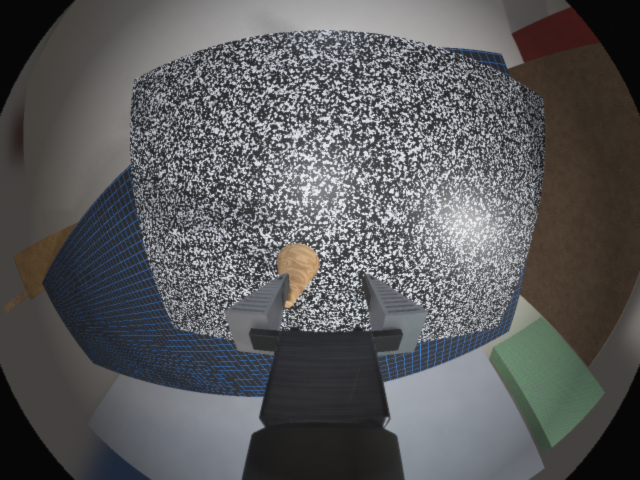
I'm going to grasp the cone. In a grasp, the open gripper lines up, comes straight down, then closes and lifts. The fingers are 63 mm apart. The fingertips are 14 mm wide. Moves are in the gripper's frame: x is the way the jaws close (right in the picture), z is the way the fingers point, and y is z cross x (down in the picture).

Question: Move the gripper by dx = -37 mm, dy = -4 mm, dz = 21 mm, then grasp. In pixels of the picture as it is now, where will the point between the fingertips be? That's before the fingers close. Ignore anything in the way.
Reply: [286, 264]

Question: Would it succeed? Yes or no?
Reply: No

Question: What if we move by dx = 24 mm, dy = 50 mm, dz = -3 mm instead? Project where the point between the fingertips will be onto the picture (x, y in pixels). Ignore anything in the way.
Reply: [351, 326]

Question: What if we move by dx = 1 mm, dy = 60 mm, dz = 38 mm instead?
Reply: [327, 308]

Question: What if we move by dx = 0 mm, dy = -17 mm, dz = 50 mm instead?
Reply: [326, 241]

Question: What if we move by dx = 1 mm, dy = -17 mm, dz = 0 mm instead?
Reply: [328, 263]
